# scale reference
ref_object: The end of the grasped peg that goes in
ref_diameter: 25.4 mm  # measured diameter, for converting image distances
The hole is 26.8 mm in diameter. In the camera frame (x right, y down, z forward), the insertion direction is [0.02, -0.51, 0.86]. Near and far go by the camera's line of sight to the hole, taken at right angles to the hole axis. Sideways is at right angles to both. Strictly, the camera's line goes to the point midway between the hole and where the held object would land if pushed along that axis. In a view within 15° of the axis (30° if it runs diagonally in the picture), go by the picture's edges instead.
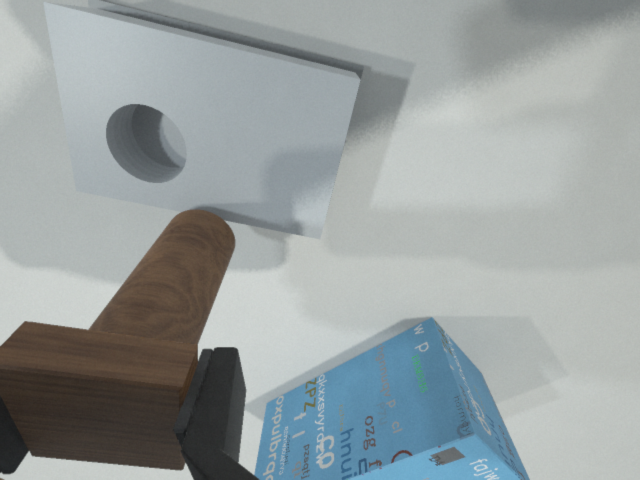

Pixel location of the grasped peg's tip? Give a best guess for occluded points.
(203, 236)

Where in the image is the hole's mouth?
(146, 145)

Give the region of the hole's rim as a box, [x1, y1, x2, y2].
[105, 104, 186, 182]

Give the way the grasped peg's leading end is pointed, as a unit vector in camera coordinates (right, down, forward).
[0.00, -0.54, 0.84]

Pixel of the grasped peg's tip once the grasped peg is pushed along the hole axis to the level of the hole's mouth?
(204, 233)

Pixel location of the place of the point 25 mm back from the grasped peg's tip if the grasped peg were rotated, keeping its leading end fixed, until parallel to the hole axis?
(178, 275)

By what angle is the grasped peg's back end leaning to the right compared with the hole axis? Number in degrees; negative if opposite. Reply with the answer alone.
2

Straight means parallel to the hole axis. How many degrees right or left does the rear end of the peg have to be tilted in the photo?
2° left.

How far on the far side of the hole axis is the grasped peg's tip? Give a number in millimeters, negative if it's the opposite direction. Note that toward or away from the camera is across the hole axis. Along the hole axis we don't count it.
12.4

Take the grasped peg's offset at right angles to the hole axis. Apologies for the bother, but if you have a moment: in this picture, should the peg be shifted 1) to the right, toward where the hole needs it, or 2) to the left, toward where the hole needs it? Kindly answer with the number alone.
2

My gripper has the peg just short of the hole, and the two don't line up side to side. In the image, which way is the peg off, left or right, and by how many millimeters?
Right, 34.7 mm
